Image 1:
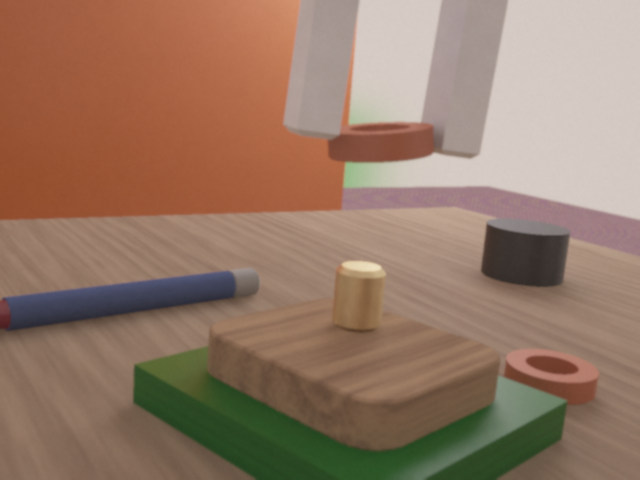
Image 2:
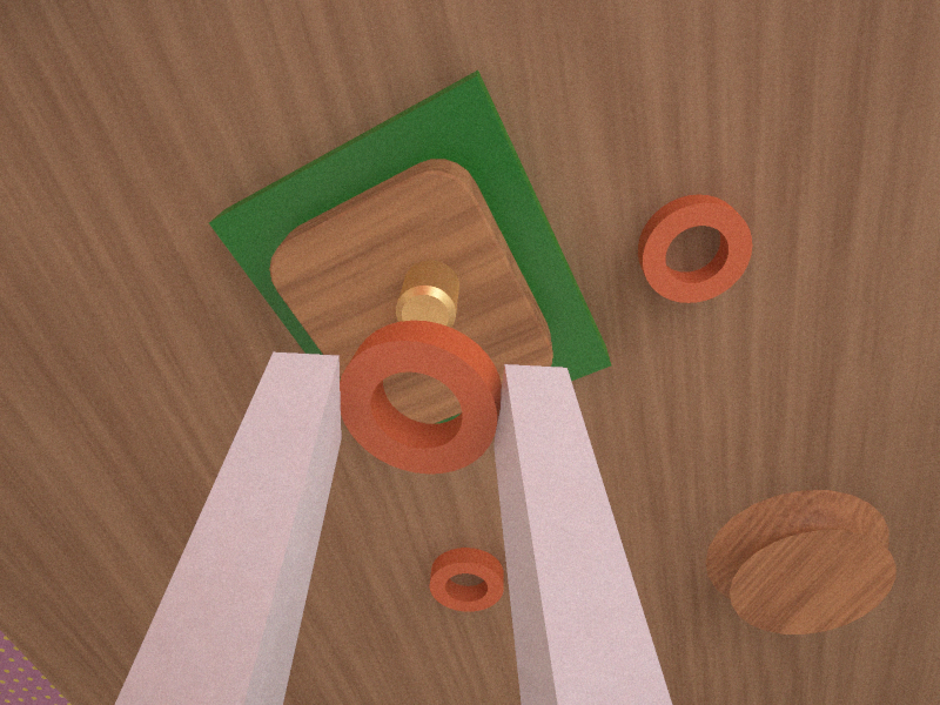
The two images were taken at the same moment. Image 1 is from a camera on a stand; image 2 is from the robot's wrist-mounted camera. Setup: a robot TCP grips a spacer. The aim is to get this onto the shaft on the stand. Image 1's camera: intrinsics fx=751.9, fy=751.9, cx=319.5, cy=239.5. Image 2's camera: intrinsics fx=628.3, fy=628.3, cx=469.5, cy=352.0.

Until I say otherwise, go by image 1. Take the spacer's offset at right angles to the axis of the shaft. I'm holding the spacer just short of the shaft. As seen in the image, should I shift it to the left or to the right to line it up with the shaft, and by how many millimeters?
To the left, 2.8 mm
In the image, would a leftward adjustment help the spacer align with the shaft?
Yes
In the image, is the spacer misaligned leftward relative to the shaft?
No
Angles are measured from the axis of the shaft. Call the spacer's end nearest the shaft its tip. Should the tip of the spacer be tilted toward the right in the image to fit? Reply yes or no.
no
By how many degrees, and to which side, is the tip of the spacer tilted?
7° to the right
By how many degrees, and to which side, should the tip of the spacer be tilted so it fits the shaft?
7° to the left
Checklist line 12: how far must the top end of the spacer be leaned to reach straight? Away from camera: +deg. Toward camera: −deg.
3°
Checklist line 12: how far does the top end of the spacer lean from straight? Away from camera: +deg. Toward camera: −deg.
-3°
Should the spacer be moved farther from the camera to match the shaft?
No
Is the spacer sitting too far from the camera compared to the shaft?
Yes
